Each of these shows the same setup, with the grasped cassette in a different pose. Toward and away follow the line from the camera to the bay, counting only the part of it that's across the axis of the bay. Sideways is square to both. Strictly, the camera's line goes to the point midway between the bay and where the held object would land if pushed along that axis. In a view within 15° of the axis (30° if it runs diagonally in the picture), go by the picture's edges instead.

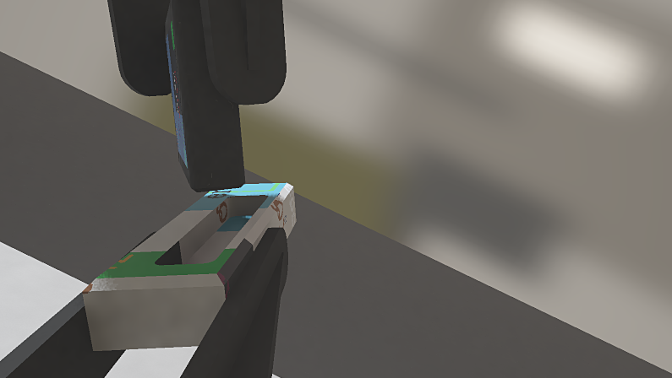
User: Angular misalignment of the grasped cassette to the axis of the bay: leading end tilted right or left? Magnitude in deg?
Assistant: 1° left
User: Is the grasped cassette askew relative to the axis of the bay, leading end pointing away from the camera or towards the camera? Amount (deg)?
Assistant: 3° towards
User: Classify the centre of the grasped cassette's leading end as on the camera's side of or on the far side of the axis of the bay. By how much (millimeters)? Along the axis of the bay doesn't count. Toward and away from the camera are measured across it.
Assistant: 7.8 mm to the far side
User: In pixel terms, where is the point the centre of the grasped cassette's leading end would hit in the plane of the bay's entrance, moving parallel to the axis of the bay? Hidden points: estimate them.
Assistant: (212, 216)

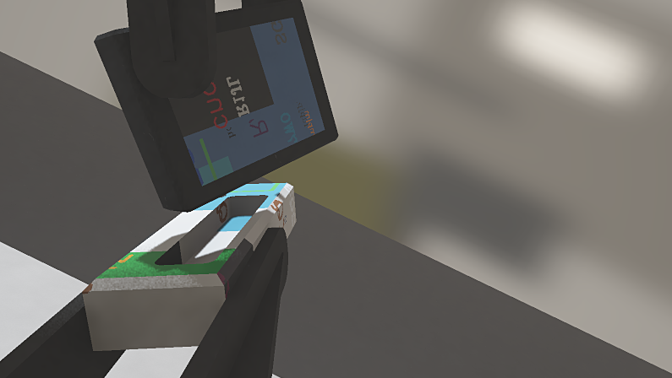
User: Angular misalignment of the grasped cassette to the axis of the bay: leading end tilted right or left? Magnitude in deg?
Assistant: 13° right
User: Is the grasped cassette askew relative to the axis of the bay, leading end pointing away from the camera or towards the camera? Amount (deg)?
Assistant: 2° away
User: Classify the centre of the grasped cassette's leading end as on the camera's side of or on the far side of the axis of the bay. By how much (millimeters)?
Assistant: 5.5 mm to the far side
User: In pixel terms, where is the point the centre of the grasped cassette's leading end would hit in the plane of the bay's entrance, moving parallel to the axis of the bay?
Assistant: (266, 212)

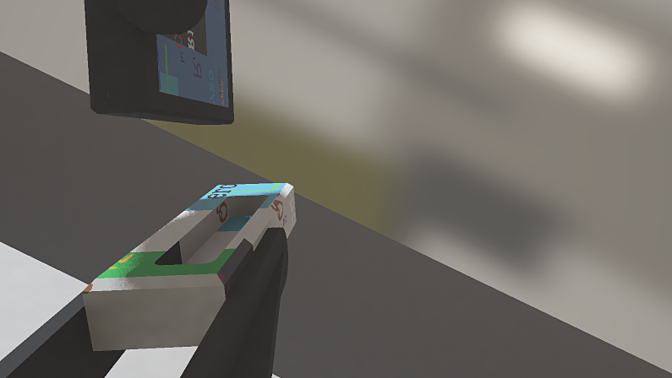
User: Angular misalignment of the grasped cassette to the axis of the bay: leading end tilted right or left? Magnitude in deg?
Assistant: 4° left
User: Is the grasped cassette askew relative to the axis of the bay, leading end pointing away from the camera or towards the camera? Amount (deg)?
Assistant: 9° towards
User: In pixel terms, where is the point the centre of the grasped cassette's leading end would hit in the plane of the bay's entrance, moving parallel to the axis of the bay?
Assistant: (190, 223)

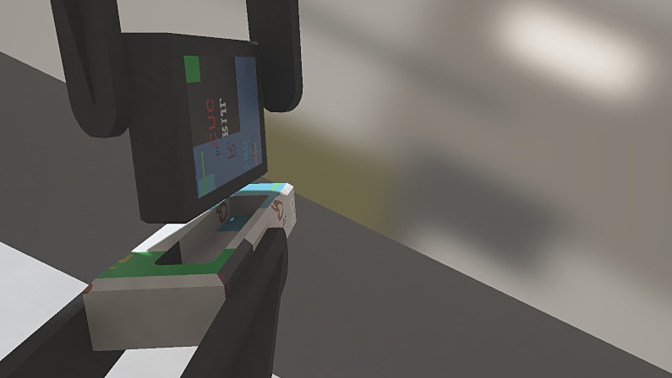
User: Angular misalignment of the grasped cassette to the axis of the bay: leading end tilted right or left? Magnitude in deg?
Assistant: 1° left
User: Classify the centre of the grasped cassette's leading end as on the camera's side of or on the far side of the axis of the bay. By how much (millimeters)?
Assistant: 9.6 mm to the far side
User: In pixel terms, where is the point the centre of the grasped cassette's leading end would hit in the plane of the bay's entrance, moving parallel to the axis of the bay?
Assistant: (218, 214)

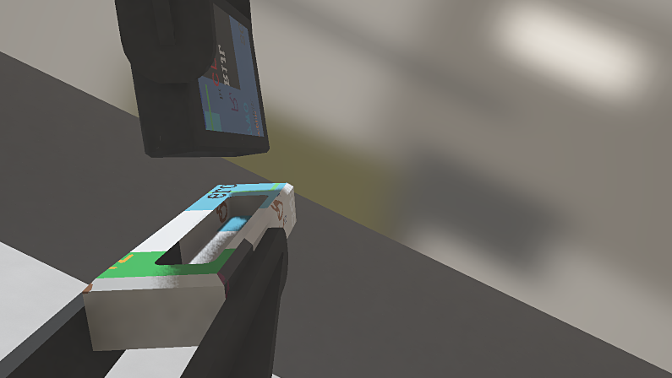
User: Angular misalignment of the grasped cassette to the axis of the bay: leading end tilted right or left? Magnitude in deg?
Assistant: 2° right
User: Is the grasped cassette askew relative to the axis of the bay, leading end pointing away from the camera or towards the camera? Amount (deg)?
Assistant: 13° towards
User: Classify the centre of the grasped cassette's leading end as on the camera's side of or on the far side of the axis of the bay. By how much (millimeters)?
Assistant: 2.1 mm to the far side
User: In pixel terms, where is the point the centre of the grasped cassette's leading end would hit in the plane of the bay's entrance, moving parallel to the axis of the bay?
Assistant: (227, 220)

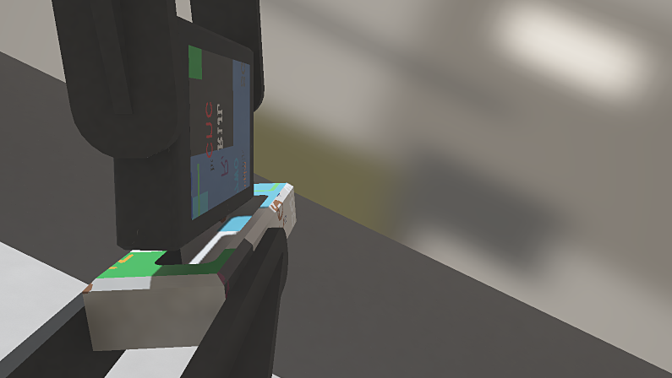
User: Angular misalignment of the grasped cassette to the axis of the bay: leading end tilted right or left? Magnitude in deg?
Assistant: 5° left
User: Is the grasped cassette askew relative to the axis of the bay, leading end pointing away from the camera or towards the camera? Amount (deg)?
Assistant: 4° towards
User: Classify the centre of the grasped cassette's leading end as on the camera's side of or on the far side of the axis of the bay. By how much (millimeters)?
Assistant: 15.2 mm to the camera's side
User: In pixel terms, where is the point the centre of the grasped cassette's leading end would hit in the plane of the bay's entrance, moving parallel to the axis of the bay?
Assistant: (203, 243)

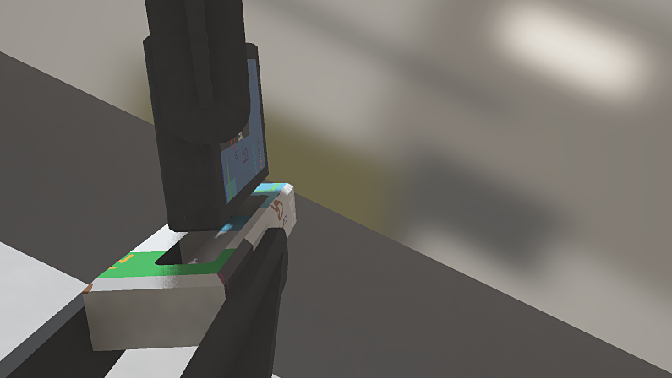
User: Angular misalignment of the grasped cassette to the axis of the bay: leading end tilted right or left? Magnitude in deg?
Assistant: 0°
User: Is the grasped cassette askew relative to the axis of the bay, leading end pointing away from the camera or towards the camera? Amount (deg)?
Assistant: 0°
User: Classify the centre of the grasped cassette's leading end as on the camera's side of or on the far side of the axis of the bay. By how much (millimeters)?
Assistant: 4.9 mm to the far side
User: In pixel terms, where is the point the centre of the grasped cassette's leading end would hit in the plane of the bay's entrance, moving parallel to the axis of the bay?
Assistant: (230, 217)

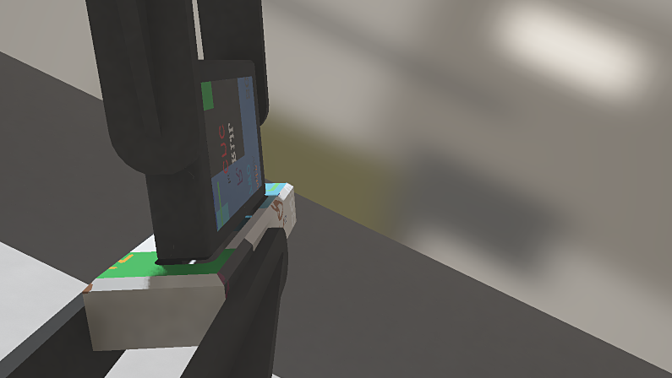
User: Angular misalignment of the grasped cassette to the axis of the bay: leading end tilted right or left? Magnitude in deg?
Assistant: 0°
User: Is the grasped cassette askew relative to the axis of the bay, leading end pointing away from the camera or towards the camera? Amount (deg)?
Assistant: 0°
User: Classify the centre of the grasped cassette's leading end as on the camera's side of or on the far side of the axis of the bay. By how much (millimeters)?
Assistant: 0.0 mm
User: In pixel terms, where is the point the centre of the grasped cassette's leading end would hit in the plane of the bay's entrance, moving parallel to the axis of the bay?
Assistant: (222, 222)
